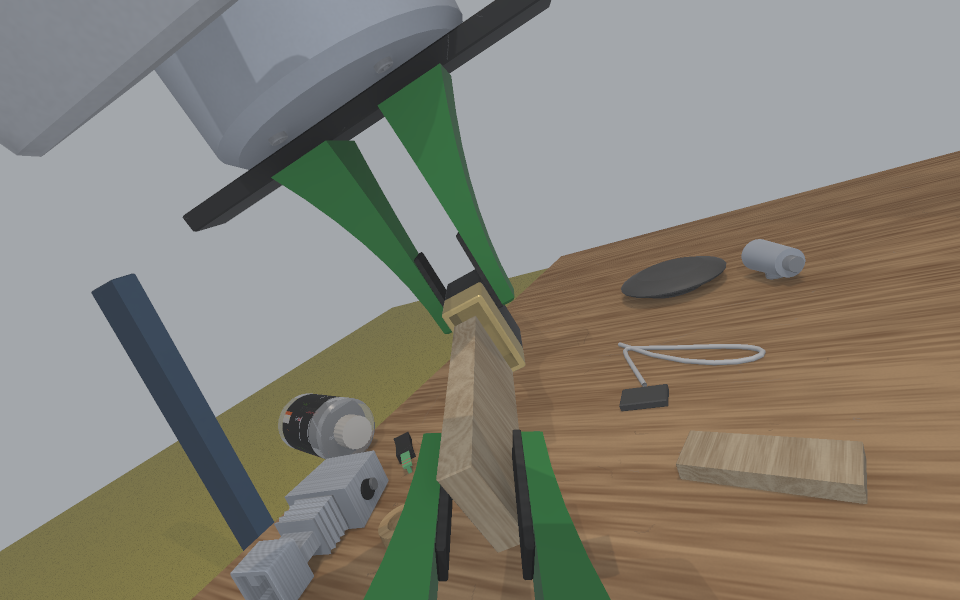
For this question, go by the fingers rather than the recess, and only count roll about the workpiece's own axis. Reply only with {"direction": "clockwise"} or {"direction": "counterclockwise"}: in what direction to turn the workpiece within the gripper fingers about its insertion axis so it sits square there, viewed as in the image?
{"direction": "clockwise"}
